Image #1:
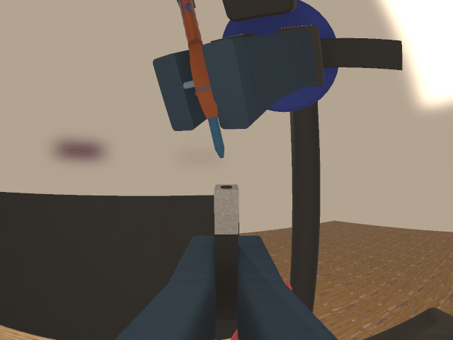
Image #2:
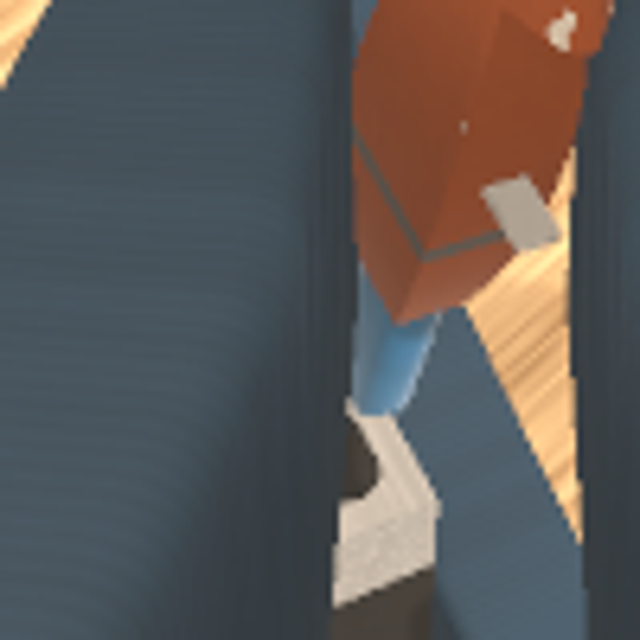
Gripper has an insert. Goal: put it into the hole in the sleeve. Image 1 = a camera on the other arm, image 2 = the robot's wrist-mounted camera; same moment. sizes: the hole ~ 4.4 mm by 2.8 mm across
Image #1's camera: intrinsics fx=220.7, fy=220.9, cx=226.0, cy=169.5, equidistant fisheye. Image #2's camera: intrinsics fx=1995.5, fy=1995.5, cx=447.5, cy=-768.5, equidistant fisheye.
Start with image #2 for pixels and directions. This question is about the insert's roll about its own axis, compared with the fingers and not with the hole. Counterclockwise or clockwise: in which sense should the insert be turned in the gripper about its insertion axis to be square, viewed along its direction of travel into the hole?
Clockwise

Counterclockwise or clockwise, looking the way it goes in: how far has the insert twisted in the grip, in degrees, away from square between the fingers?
counterclockwise, 27 degrees

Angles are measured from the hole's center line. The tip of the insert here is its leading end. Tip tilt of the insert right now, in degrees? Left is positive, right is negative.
+11°

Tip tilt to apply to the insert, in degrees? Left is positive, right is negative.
-11°

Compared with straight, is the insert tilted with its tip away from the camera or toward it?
It's tilted with its tip toward the camera.

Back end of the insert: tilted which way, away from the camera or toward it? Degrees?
Away from the camera, 8°
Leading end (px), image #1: (222, 157)
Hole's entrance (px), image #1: (226, 187)
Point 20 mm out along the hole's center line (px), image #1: (226, 103)
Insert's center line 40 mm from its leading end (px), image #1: (187, 9)
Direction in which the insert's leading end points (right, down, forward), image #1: [0.22, 0.96, 0.17]
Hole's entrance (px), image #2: (338, 455)
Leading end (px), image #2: (362, 400)
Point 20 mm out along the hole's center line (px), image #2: (321, 275)
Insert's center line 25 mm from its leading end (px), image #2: (494, 6)
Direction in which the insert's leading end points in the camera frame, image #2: [-0.19, 0.87, 0.45]
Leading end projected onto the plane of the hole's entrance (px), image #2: (366, 453)
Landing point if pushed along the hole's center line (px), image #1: (222, 186)
